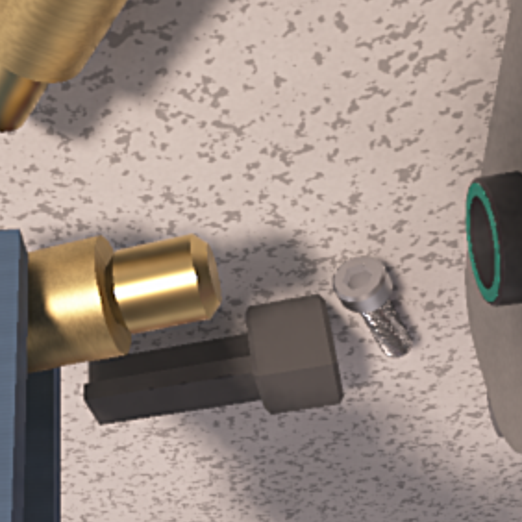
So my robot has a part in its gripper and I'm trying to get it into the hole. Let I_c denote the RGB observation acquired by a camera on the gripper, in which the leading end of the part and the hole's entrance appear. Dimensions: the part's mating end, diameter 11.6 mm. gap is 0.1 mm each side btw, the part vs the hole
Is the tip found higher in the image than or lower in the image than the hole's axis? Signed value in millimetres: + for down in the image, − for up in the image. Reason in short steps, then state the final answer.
Tip at [214, 273], hole at [481, 242]
Gap along the axis ≈ 33.3 mm
Pushed straight in, it lands at [479, 236]
Its miss has a component of 6.3 px up in the image
Scale that way ≈ 7.96 px/mm
Offset = 6.3 / 7.96 = 0.8 mm
Final answer: -0.8
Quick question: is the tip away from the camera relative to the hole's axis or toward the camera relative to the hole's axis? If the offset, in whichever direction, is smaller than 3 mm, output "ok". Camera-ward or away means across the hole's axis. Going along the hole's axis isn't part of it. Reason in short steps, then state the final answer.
Tip at [214, 273], hole at [481, 242]
Gap along the axis ≈ 33.3 mm
Pushed straight in, it lands at [479, 236]
Its miss has a component of 1.1 px away from the camera
Scale that way ≈ 1.99 px/mm
Offset = 1.1 / 1.99 = 0.6 mm
Final answer: ok
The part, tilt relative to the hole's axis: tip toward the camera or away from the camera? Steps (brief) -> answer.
If it were straight, the part would be seen about 92° from end-on
It's seen about 97° from end-on
Its tail end leans 97 - 92 = 5° away from the camera, so its tip points toward the camera
Final answer: Toward
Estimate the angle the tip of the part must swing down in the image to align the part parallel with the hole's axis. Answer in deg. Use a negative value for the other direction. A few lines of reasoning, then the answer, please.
Tip at [214, 273]
20 mm back along its center line: [72, 303]
If it were straight, that would be at [67, 293]
The difference has a component of 10.5 px down in the image
At about 7.27 px/mm, that's 10.5 / 7.27 = 1.4 mm
Its tail end leans asin(1.4 / 20) = 4° that way, so its tip points up in the image
Final answer: 4
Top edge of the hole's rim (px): [475, 195]
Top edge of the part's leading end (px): [207, 243]
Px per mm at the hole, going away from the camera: 2.0
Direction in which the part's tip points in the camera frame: [0.94, -0.20, -0.29]
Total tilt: 7 degrees
